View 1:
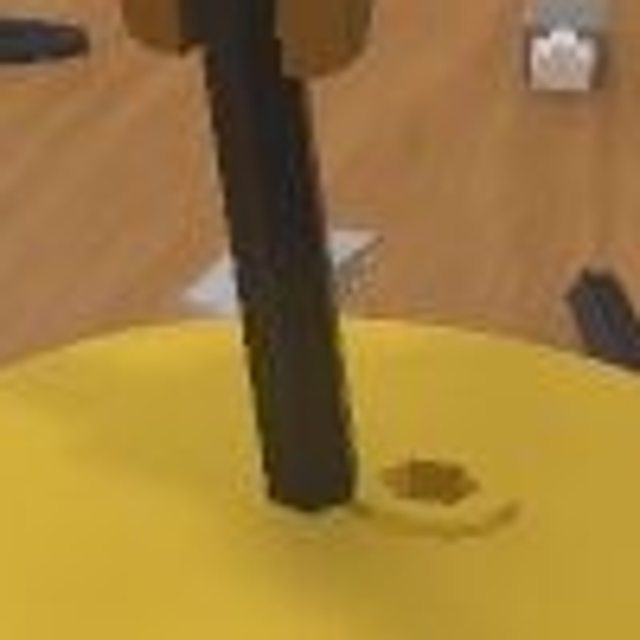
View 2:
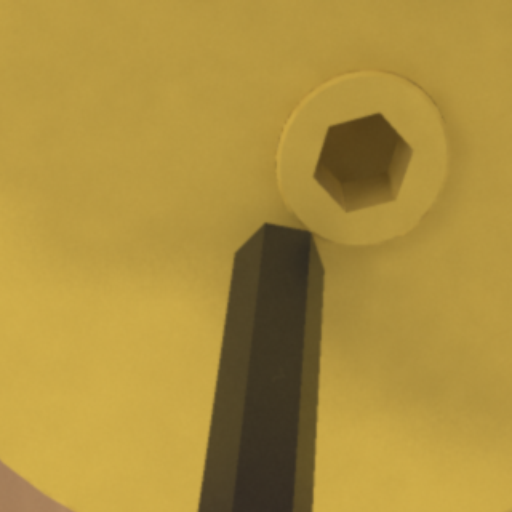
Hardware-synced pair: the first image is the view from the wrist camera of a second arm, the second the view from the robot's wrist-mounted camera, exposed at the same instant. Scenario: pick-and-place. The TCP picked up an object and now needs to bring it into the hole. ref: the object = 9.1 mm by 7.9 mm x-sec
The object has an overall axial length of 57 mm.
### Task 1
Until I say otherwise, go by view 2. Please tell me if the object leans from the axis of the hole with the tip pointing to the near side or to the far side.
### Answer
Near side
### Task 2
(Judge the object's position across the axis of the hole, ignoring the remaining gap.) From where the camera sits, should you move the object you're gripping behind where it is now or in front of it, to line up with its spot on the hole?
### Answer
In front
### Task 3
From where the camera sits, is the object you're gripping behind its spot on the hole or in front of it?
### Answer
Behind
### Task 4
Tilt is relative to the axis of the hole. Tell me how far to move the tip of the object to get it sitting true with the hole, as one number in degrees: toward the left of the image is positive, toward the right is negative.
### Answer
5°
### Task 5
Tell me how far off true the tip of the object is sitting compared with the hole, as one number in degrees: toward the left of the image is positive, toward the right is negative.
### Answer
-5°
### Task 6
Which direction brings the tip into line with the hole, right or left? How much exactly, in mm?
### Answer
Right, 8.9 mm
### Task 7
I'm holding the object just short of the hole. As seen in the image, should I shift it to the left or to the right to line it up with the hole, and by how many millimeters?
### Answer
To the right, 8.9 mm
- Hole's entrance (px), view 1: [430, 481]
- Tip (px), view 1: [314, 488]
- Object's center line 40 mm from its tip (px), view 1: [258, 91]
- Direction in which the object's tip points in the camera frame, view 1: [0.15, 0.94, 0.31]
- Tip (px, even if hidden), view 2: [279, 258]
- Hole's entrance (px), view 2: [362, 163]
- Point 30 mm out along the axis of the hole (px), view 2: [386, 263]
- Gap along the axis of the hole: 0.9 mm
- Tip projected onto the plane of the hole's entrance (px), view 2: [279, 255]
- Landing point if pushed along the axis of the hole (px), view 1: [314, 498]
